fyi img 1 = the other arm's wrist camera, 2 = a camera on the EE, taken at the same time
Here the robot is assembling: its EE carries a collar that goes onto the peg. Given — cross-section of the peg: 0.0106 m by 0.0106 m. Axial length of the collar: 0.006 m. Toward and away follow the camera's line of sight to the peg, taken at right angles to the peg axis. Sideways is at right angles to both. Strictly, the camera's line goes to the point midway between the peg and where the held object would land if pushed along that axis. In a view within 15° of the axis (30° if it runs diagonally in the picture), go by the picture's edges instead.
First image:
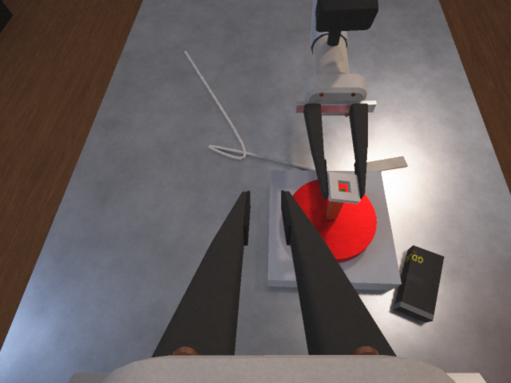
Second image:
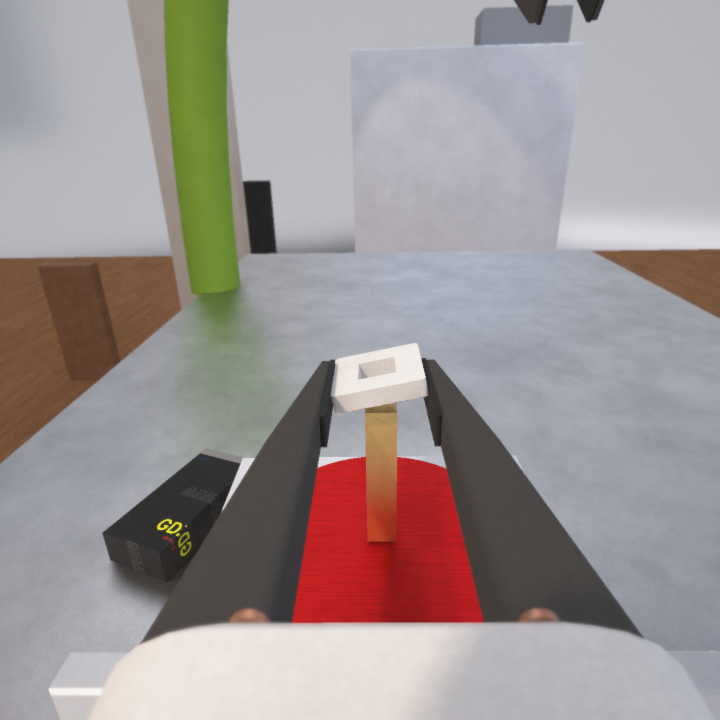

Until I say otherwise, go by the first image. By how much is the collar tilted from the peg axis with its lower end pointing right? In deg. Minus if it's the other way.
-11
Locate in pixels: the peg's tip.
(340, 192)
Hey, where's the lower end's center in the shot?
(341, 189)
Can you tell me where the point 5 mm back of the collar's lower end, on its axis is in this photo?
(344, 186)
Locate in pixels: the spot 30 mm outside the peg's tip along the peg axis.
(347, 176)
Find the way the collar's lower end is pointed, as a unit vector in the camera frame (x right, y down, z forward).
[-0.15, 0.46, 0.88]
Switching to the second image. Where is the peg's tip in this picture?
(380, 400)
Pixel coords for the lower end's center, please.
(380, 384)
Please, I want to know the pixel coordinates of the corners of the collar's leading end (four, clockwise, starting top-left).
(340, 374), (420, 358), (429, 396), (334, 414)
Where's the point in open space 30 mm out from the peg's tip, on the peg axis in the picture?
(380, 315)
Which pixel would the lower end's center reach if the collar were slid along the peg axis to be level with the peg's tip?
(380, 400)
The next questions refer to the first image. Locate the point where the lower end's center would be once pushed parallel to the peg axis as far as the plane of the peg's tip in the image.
(340, 192)
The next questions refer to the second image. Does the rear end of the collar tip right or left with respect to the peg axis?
Left
